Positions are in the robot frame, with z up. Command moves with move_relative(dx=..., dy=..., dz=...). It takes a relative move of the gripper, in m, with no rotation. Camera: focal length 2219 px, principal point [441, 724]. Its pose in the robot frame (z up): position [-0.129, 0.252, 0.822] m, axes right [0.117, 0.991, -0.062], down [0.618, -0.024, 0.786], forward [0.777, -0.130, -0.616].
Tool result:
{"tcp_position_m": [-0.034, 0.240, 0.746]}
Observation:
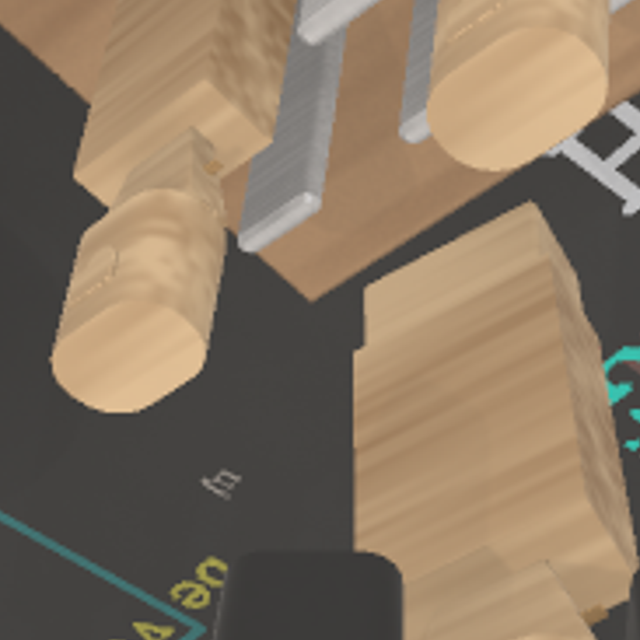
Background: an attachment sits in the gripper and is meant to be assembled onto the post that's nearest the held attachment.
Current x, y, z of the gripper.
[-0.034, 0.240, 0.746]
